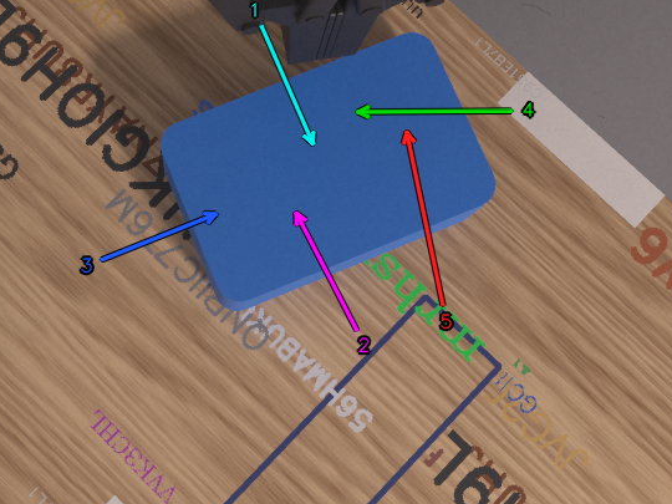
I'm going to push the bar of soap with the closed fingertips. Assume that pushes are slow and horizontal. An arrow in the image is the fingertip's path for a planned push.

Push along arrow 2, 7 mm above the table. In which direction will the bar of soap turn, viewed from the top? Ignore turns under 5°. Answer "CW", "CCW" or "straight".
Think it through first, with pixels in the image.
The push goes from (356, 329) to (296, 213).
In the image, it goes mostly up.
The center of mass is at (323, 173). Projected to the push's height, it's at (321, 178).
The push's line passes left of the center of mass.
Pushing up, left of the center of mass, turns it clockwise.
Answer: CW
